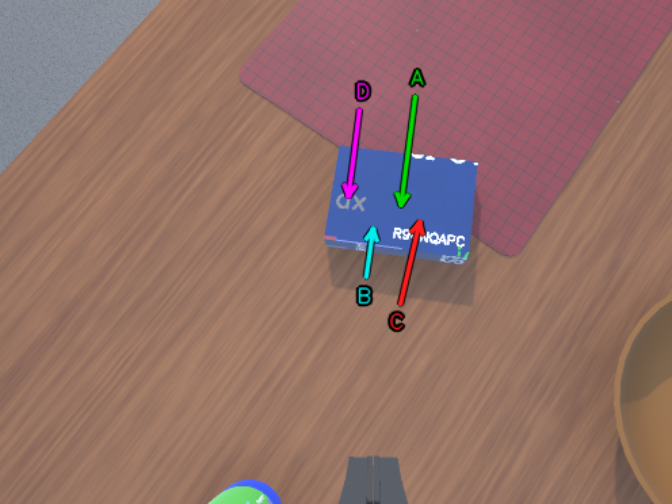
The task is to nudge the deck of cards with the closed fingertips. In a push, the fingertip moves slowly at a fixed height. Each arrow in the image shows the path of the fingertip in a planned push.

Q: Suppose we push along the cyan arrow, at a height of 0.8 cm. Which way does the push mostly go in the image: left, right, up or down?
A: up

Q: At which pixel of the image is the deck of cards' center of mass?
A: [401, 204]

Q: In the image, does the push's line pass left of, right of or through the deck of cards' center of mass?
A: Left of it

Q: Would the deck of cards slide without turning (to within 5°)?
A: No.
